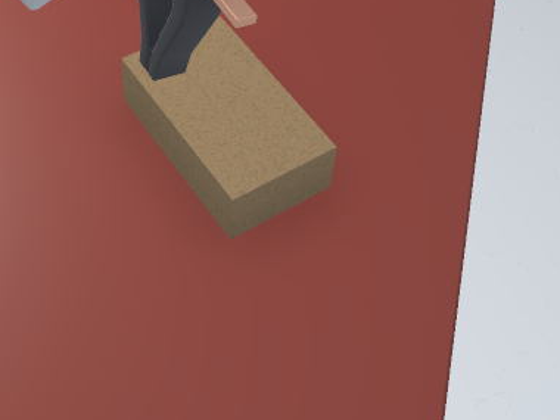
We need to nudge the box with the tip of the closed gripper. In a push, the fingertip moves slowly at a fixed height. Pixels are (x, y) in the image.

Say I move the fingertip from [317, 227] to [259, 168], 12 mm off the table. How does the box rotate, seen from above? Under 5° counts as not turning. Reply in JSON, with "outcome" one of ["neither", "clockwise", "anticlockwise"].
{"outcome": "neither"}
